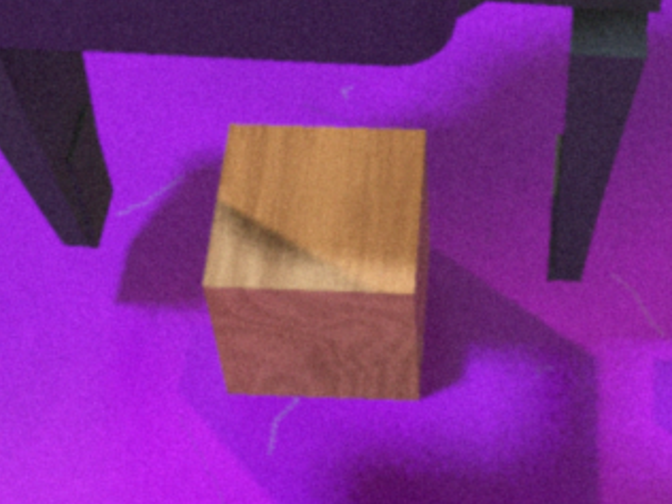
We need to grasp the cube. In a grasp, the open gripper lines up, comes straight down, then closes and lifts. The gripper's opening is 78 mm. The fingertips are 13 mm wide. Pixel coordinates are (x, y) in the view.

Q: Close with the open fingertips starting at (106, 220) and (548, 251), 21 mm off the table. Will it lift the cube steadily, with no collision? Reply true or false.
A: true
